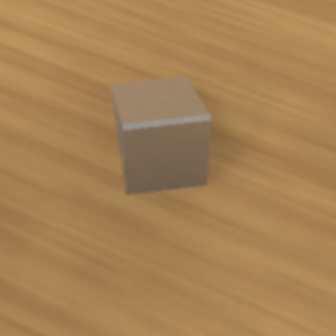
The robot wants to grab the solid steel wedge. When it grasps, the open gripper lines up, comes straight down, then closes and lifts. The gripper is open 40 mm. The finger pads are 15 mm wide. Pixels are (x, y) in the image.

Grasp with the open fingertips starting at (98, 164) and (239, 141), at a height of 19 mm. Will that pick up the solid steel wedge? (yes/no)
yes
